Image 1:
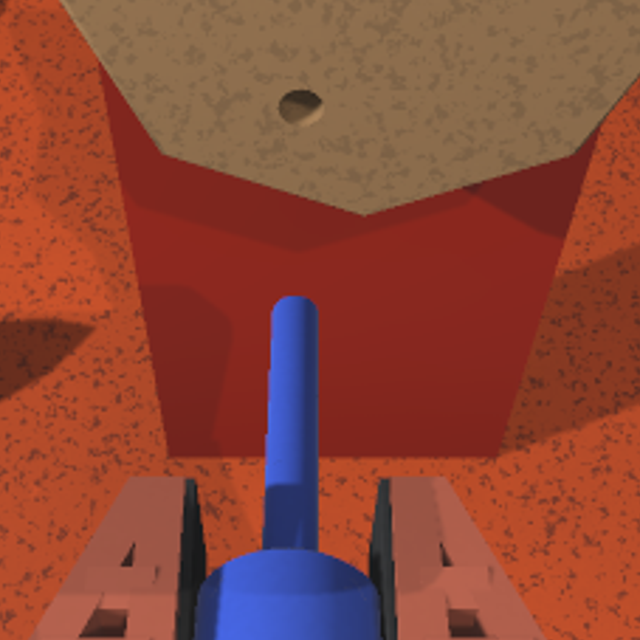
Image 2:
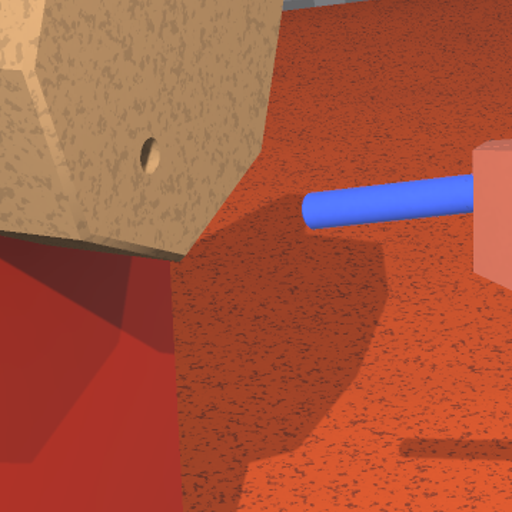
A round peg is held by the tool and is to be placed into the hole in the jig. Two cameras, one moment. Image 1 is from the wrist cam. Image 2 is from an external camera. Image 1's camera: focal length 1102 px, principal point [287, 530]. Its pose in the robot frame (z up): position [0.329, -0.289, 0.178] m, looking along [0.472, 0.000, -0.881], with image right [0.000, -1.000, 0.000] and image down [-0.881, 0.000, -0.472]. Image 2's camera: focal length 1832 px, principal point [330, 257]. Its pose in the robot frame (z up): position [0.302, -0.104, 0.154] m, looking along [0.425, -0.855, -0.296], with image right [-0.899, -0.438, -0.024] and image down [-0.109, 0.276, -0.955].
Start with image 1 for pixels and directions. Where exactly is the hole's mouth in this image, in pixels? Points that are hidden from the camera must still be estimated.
[301, 108]
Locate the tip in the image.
[295, 311]
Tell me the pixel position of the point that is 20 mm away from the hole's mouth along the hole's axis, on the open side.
[302, 261]
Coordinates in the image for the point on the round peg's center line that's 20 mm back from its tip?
[291, 466]
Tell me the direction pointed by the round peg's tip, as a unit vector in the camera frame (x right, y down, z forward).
[0.02, -0.77, 0.64]
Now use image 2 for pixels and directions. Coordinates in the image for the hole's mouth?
[150, 156]
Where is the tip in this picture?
[309, 211]
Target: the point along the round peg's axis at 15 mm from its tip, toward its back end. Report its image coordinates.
[422, 198]
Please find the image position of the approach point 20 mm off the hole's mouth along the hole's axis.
[295, 170]
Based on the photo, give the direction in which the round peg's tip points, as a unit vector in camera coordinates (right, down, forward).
[-0.87, 0.08, 0.49]
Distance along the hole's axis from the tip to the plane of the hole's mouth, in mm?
22 mm
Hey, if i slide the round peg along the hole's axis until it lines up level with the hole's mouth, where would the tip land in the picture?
[149, 193]
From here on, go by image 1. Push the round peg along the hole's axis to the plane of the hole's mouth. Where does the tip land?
[294, 144]
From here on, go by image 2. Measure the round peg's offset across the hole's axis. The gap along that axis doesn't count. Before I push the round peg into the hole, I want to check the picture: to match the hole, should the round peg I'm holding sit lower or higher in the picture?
higher
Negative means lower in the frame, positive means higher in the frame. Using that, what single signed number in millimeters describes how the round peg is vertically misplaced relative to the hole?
-5 mm
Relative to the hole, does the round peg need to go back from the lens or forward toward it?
Forward toward the lens, 1 mm.
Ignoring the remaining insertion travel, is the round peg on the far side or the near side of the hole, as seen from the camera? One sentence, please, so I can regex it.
It is on the far side.
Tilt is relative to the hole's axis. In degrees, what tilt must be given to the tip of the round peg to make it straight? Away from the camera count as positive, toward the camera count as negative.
-5°
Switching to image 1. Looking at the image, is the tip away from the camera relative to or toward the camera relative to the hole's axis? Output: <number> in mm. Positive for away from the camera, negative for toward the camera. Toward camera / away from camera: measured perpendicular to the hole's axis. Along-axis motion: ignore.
5
